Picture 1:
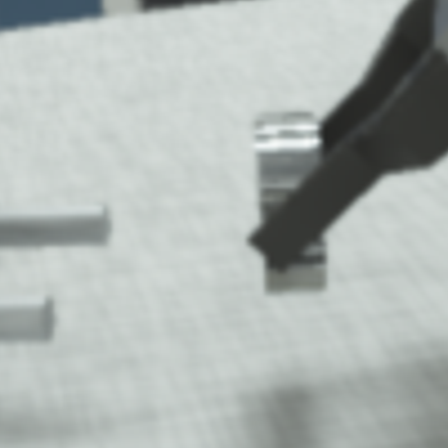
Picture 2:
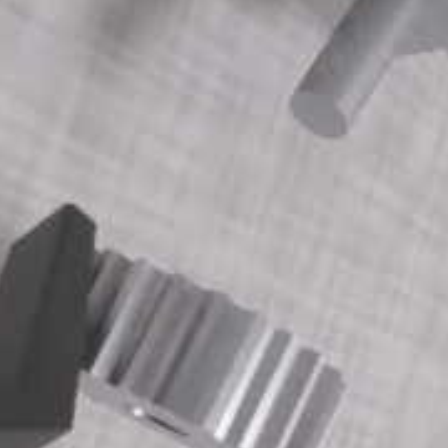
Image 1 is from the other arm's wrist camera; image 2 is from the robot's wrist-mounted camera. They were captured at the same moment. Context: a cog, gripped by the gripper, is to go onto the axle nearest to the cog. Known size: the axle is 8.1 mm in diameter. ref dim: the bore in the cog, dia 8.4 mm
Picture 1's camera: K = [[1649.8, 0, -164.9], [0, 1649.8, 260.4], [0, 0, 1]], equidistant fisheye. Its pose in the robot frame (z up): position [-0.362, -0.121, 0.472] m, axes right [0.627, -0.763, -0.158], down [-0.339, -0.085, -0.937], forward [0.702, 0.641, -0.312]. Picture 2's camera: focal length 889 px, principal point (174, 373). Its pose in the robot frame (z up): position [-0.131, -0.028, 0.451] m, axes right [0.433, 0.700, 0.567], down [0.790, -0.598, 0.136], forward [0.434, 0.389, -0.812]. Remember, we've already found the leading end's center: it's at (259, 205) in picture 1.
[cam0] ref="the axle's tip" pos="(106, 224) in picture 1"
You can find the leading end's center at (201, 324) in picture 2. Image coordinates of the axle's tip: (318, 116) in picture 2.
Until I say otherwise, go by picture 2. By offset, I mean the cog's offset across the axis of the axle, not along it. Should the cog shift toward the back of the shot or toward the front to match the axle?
Toward the back
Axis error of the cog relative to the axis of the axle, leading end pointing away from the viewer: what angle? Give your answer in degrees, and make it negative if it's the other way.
-5
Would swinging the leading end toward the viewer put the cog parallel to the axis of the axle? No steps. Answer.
No
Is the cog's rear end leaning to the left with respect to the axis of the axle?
No
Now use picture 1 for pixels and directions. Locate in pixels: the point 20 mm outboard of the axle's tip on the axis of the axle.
(206, 221)
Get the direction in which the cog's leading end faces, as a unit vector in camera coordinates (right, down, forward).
[-0.97, 0.06, 0.25]
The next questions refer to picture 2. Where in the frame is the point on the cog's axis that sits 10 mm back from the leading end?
(161, 405)
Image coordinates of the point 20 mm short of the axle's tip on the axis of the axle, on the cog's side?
(233, 247)
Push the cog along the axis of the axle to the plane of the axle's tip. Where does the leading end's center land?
(335, 114)
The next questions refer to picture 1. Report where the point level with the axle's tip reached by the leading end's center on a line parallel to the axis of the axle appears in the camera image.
(105, 211)
